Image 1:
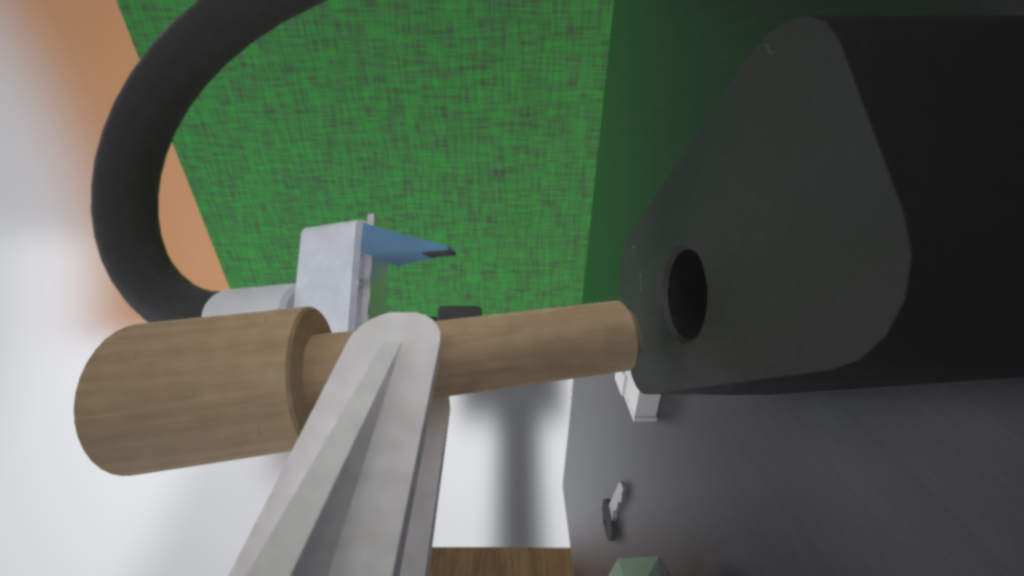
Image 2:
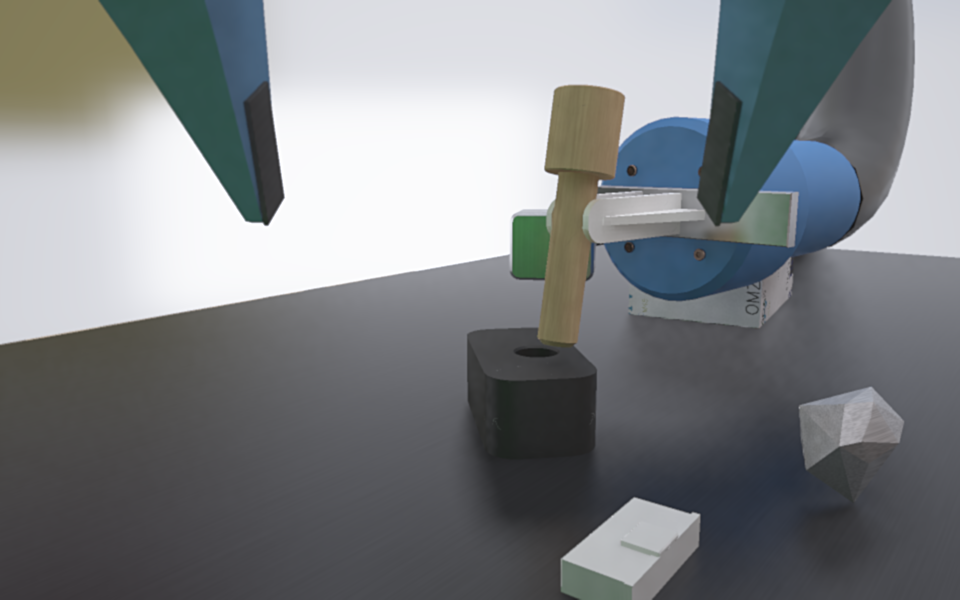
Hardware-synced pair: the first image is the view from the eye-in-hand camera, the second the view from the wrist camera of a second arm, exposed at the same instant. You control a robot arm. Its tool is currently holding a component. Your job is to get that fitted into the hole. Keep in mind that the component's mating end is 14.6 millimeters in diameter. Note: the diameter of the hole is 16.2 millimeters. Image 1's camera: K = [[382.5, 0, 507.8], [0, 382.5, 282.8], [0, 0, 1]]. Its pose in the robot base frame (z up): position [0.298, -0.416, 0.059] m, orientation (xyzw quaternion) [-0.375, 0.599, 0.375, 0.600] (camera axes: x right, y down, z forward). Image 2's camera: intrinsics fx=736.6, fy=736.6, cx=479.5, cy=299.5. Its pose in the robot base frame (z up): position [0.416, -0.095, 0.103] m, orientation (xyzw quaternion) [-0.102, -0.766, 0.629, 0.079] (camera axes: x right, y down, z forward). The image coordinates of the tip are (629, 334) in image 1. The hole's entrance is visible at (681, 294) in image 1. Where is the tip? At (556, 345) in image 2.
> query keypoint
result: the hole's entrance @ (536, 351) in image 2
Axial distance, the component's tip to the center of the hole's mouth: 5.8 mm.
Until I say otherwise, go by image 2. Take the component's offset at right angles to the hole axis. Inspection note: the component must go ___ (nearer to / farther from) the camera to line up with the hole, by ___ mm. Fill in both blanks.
Farther from, 12.2 mm

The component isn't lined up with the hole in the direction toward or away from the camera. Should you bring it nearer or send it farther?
Farther

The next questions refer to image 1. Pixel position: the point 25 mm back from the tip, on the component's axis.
(512, 349)

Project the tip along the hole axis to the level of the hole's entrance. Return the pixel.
(657, 334)

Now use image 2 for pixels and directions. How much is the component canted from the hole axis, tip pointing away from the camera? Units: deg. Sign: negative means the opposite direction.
-8.0

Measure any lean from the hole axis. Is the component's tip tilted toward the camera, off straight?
Yes.

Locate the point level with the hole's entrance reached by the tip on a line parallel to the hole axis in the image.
(556, 360)

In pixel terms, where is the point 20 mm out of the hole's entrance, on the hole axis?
(536, 299)

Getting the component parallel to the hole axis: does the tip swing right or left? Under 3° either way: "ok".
right

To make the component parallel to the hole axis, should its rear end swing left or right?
left

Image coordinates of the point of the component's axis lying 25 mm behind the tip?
(565, 276)

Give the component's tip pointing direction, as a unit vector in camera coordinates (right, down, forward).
[-0.12, 0.99, 0.07]

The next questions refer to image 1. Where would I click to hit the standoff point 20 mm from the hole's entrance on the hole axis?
(570, 293)

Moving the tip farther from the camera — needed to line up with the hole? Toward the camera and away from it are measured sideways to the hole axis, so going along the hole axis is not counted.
no

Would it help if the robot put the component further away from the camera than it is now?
No
